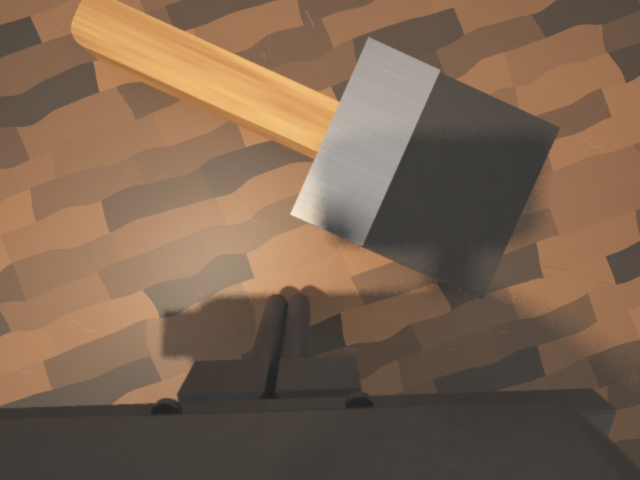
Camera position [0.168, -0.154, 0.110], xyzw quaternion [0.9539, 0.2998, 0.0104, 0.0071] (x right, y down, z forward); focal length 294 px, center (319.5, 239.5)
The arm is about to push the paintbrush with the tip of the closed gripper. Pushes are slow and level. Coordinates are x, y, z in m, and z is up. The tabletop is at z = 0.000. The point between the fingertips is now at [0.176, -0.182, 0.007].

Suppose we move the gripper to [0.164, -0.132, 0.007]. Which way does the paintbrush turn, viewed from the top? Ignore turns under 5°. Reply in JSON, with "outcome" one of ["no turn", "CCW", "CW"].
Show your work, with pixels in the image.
The push goes from [289, 312] to [341, 173].
In the image, it goes mostly up.
The center of mass is at [352, 144].
The push's line passes through the center of mass.
Pushing up, through the center of mass, slides it with almost no turn.
Answer: {"outcome": "no turn"}

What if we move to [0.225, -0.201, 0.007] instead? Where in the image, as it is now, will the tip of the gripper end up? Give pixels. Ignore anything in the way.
[370, 430]
